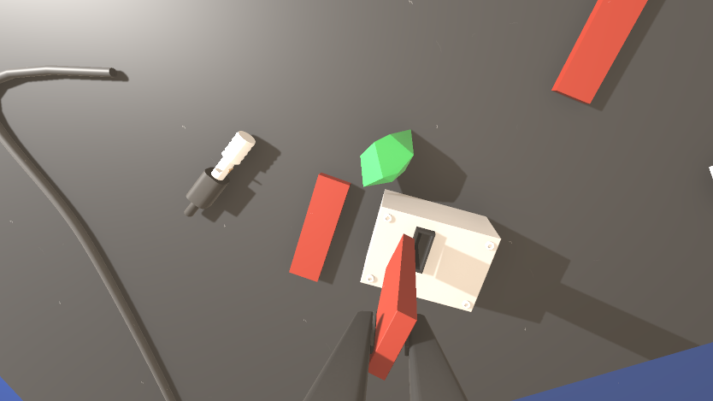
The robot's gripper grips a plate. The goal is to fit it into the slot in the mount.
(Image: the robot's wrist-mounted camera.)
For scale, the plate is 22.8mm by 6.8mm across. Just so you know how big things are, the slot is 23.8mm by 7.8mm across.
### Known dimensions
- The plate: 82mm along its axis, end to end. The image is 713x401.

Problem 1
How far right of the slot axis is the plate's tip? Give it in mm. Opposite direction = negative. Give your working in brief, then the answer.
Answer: Tip at [400, 253], slot at [419, 252]
Gap along the axis ≈ 12.2 mm
Pushed straight in, it lands at [400, 243]
Its miss has a component of 18.9 px left
Scale that way ≈ 1.66 px/mm
Offset = 18.9 / 1.66 = 11.4 mm
Answer: -11.4
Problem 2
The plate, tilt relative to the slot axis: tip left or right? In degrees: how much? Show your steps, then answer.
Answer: Tip at [400, 253]
50 mm back along its center line: [395, 295]
If it were straight, that would be at [398, 312]
The difference has a component of 1.8 px left
At about 2.43 px/mm, that's 1.8 / 2.43 = 0.7 mm
Its tail end leans asin(0.7 / 50) = 1° that way, so its tip points right
Answer: Right, 1 degree
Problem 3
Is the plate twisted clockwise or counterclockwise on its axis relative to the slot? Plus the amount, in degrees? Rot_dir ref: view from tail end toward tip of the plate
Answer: Clockwise, 10 degrees
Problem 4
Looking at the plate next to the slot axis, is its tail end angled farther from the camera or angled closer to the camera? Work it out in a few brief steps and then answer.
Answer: If it were straight, the plate would be seen about 29° from end-on
It's seen about 20° from end-on
Its tail end leans 29 - 20 = 9° closer to the camera, so its tip points farther from the camera
Answer: Closer
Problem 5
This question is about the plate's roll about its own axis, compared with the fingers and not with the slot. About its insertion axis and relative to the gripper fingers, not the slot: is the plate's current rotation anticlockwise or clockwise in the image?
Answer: clockwise
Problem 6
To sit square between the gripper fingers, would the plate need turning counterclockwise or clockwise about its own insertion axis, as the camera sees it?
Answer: Counterclockwise
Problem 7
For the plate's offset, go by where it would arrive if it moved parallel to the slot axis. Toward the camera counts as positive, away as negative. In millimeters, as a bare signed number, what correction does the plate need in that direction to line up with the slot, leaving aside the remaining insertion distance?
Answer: -5.9
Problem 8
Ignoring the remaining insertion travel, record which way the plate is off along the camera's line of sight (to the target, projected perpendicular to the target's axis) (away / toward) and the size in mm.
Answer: Toward, 5.9 mm
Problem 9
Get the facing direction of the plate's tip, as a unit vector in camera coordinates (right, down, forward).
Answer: [0.09, -0.12, 0.99]
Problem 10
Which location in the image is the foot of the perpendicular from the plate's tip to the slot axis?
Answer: [420, 262]
